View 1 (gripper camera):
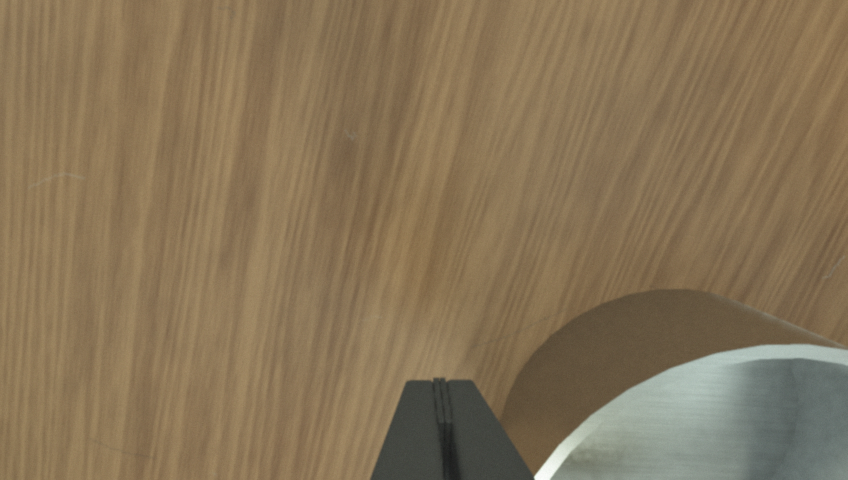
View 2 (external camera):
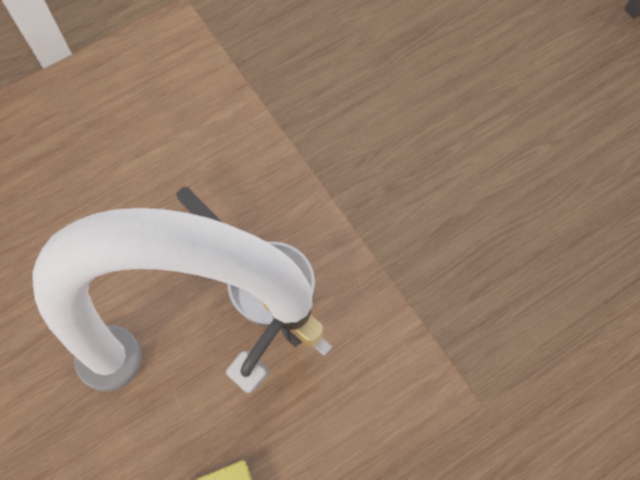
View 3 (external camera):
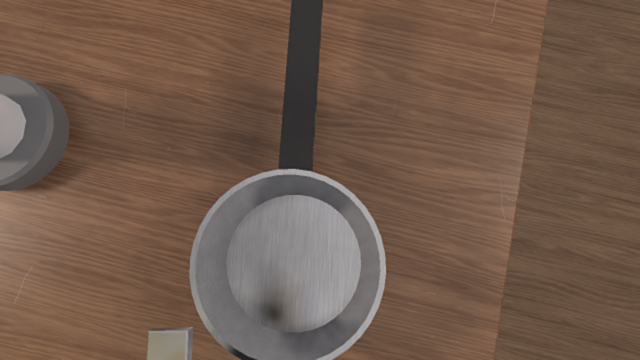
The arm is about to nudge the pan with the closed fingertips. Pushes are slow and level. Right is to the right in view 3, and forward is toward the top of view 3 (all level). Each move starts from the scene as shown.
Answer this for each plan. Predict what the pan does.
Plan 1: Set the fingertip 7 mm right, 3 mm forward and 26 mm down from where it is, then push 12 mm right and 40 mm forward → It slides along with almost no turn.
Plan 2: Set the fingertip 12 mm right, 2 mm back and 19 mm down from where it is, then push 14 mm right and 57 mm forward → It slides along with almost no turn.
